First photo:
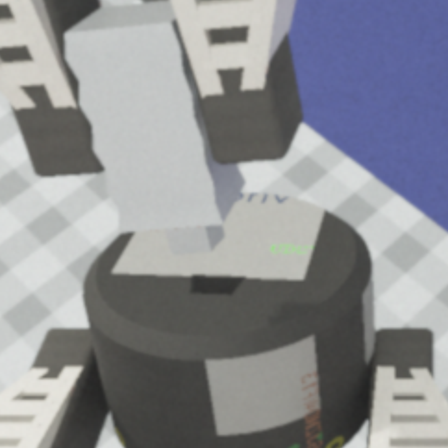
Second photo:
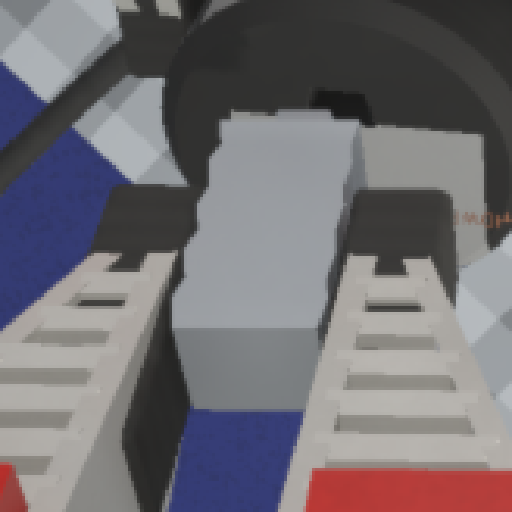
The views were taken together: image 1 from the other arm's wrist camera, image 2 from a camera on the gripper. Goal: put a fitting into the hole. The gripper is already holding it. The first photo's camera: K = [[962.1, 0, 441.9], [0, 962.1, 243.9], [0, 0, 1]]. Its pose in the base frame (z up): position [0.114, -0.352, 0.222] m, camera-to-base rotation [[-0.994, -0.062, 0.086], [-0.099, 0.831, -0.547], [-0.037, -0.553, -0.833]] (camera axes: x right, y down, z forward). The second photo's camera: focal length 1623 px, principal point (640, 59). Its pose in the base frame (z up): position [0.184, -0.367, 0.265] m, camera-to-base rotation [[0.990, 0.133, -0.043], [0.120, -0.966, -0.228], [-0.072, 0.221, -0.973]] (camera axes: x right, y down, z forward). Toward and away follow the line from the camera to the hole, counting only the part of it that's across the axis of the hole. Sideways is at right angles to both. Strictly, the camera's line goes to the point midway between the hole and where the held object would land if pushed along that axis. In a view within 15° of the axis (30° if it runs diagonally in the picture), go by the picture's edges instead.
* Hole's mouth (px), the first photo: (215, 284)
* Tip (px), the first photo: (195, 246)
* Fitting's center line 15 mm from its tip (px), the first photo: (162, 118)
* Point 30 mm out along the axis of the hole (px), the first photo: (179, 44)
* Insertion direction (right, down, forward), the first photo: [-0.01, 0.84, 0.54]
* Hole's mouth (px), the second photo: (338, 107)
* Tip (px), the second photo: (306, 124)
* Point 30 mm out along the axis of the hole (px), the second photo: (234, 350)
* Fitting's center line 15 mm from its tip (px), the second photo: (277, 257)
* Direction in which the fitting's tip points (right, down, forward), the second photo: [-0.01, -0.66, 0.75]
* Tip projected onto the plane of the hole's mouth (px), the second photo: (333, 65)
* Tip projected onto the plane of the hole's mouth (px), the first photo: (205, 308)
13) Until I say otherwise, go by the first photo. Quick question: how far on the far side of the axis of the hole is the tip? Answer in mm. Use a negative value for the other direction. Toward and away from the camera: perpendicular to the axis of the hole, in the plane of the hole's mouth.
-4.5
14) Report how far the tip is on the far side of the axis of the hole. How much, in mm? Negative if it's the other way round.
-4.5
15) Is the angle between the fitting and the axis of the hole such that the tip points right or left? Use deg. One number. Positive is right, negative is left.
5
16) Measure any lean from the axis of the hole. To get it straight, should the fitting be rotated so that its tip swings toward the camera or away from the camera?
Away from the camera
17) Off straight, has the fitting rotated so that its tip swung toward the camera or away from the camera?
Toward the camera
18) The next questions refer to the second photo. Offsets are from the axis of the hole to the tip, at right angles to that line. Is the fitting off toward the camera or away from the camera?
toward the camera
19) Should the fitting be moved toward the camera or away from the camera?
away from the camera
